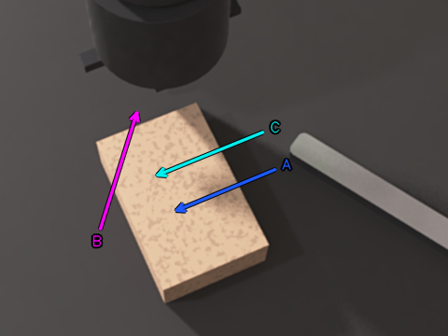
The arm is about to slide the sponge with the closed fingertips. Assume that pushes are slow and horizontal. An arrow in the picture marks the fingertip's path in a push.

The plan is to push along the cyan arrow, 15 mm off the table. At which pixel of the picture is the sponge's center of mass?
[180, 201]

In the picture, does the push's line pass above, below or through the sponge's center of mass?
Above it

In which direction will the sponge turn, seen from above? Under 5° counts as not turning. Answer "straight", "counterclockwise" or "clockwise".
counterclockwise
